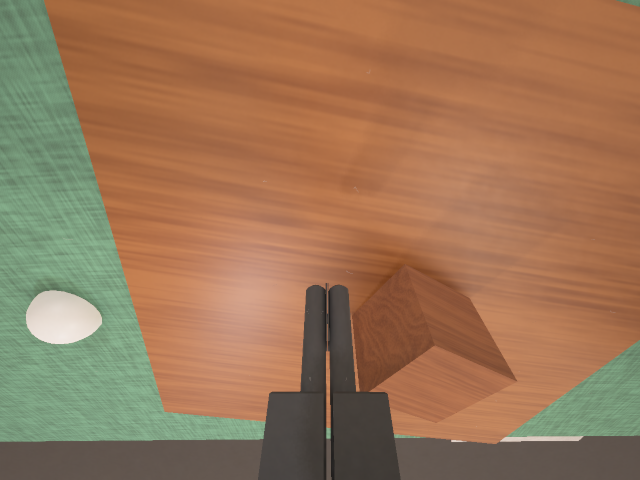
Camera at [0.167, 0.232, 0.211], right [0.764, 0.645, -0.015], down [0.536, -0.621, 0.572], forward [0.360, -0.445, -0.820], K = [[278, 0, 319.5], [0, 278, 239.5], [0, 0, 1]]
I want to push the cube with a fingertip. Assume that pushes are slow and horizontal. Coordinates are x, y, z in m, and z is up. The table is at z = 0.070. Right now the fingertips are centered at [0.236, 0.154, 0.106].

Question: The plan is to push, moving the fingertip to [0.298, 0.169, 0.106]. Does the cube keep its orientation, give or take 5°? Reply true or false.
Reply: false

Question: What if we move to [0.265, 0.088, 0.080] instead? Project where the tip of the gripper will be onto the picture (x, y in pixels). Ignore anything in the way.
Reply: [297, 331]

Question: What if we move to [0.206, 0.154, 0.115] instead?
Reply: [278, 271]
